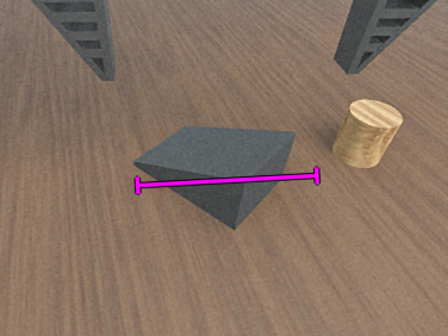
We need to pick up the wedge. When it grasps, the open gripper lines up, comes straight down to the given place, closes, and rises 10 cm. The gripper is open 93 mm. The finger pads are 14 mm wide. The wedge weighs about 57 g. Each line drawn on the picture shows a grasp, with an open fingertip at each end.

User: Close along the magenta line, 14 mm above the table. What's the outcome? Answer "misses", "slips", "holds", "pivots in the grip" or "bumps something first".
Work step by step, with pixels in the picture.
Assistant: Open fingertips: [137, 185] and [316, 175]
Way in: clear.
The fingers overlap it by 19 mm from their tips.
They meet a corner or a slope.
That's too steep for friction to hold.
Answer: slips
